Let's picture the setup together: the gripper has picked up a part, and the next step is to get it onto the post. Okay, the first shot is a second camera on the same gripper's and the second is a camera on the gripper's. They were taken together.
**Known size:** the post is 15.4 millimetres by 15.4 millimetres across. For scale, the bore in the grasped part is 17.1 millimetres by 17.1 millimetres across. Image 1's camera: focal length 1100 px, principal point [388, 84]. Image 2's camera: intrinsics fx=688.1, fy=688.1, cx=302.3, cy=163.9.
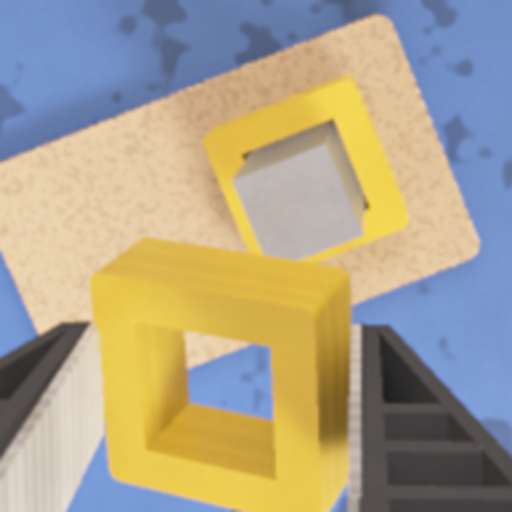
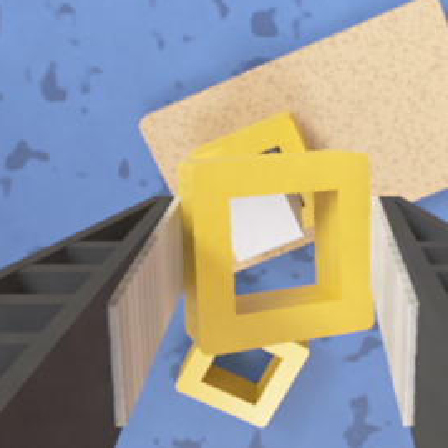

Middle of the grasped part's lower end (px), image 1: [247, 354]
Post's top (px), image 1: [297, 208]
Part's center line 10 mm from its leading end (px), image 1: [206, 398]
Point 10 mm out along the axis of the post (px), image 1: [292, 223]
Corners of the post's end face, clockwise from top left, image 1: [231, 180], [325, 143], [363, 235], [270, 271]
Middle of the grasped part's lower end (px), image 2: [265, 239]
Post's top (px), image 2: [256, 218]
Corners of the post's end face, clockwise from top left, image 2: [209, 200], [275, 174], [303, 235], [239, 261]
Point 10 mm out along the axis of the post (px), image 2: [254, 235]
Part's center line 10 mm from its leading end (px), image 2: [287, 250]
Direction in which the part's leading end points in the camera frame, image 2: [-0.37, -0.06, 0.93]
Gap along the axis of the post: 37 mm
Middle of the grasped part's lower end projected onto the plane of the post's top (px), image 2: [271, 174]
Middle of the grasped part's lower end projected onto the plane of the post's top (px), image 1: [274, 270]
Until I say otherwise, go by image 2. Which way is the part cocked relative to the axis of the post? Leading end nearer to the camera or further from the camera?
Further
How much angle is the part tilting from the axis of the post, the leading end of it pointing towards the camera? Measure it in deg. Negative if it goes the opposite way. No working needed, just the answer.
-14
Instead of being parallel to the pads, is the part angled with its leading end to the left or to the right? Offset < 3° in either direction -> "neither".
Left
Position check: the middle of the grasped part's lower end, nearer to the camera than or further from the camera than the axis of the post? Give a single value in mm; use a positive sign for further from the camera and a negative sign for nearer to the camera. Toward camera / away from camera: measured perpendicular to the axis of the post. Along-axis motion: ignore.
-10
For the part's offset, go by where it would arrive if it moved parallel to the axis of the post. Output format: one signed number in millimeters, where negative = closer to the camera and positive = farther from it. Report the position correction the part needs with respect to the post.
10
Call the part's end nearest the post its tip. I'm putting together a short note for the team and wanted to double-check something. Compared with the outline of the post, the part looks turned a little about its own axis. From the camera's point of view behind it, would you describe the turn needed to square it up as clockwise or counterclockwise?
Counterclockwise
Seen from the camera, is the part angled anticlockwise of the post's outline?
No
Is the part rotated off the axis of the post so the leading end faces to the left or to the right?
Left
